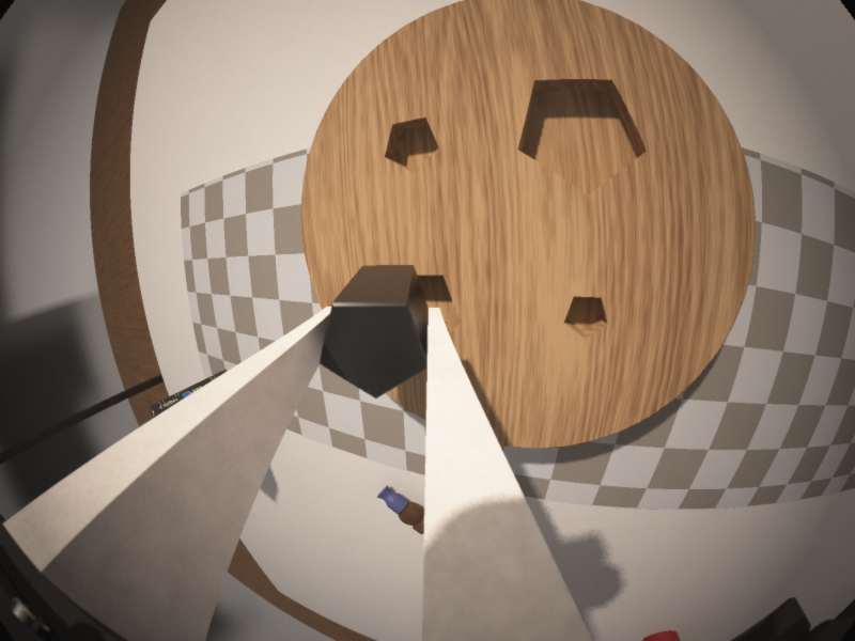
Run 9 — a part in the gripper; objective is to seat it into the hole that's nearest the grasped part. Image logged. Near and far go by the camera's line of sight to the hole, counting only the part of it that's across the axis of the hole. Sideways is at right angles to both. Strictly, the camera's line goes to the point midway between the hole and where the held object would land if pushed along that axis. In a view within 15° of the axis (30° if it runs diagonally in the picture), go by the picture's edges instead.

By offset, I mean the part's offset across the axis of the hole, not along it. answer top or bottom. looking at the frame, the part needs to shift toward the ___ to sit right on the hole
bottom

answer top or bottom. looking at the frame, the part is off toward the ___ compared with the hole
top

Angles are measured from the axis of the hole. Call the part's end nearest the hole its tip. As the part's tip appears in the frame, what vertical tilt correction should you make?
Tip tilted down

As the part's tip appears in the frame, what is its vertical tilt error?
Tip tilted up

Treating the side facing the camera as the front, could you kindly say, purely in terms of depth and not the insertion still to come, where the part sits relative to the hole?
Behind it

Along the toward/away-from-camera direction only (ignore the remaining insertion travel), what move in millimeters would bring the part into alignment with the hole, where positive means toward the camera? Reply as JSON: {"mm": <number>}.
{"mm": 6.5}

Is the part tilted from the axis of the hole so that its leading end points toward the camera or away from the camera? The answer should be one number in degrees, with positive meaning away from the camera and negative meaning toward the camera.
16

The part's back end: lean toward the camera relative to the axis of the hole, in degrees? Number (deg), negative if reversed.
16

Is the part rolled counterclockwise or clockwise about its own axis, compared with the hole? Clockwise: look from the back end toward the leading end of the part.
clockwise
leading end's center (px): (389, 298)
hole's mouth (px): (420, 310)
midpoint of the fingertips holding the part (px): (382, 318)
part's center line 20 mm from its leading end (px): (383, 314)
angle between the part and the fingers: 3°
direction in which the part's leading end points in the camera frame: [0.00, -0.38, 0.92]
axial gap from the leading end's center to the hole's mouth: 9.4 mm
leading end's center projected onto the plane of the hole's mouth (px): (398, 294)
